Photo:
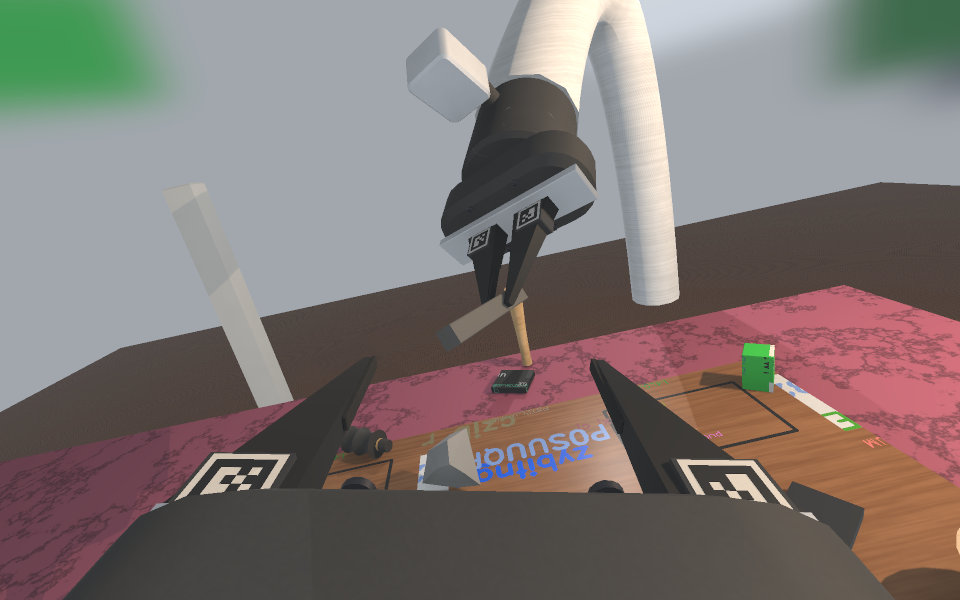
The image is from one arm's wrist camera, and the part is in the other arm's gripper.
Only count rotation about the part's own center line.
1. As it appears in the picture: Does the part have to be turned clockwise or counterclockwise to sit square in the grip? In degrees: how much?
9.3° clockwise
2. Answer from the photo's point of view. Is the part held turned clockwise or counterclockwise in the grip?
counterclockwise
